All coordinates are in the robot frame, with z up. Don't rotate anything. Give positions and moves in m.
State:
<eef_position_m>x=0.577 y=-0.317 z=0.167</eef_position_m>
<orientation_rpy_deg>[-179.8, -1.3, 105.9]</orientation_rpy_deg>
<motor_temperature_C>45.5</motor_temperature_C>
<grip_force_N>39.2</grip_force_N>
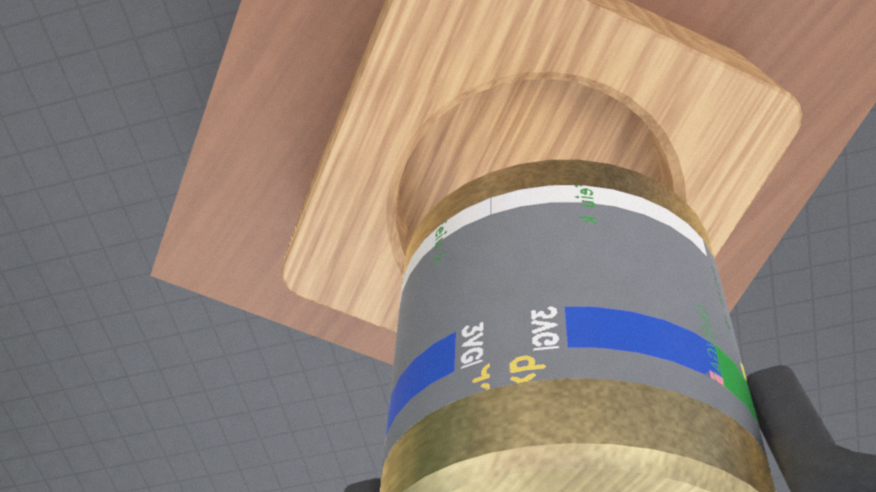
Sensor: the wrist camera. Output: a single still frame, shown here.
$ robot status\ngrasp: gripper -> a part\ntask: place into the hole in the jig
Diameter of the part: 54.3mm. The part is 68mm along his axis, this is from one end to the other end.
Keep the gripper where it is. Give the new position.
x=0.577 y=-0.317 z=0.167
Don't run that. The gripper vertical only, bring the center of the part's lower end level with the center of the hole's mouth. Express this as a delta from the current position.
x=0.000 y=0.000 z=-0.031
